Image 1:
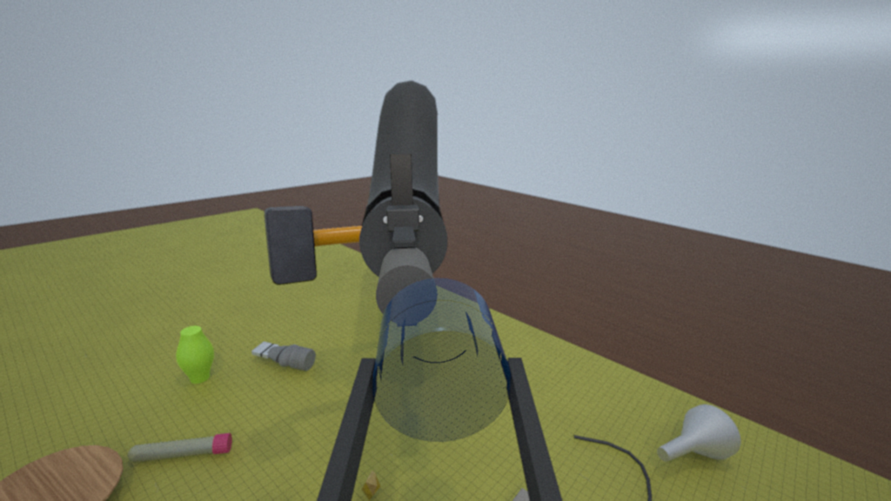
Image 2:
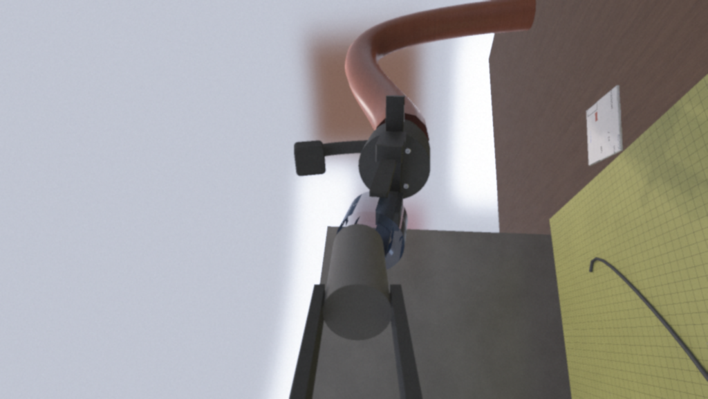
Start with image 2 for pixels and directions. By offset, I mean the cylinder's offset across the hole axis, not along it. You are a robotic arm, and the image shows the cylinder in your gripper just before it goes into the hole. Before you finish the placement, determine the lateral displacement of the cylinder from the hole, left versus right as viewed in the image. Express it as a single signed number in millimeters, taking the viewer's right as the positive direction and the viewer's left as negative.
-5.2 mm

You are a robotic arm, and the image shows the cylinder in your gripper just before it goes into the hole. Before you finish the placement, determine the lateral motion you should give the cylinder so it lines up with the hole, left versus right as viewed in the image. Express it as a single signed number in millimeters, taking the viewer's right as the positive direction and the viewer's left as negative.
+5.2 mm

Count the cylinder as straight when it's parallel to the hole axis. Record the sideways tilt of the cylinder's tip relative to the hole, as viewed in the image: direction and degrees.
Left, 10°

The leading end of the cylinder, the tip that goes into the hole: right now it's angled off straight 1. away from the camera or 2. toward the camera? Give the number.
1

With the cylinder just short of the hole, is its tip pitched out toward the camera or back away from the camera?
Back away from the camera

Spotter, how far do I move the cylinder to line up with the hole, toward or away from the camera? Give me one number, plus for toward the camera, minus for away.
-10.1 mm

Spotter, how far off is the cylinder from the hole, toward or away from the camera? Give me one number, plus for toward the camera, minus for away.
+10.1 mm

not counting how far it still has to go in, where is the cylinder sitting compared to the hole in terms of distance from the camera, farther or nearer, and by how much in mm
nearer, 10.1 mm
